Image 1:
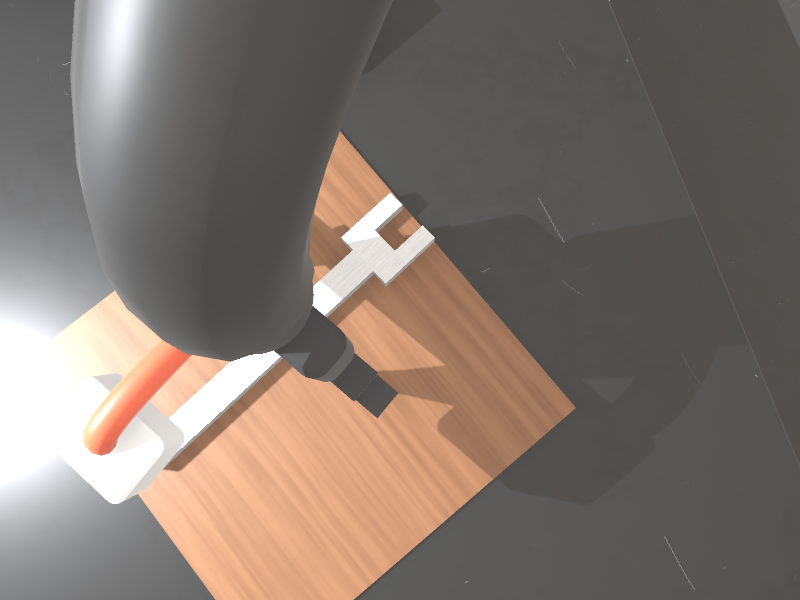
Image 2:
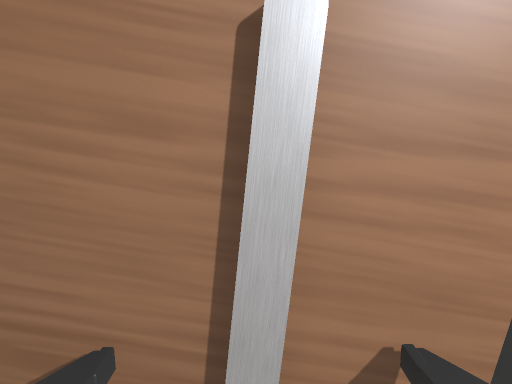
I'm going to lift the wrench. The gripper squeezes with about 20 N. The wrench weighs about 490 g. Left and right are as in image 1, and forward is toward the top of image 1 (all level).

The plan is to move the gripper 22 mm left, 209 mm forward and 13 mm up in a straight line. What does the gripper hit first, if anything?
The wrench
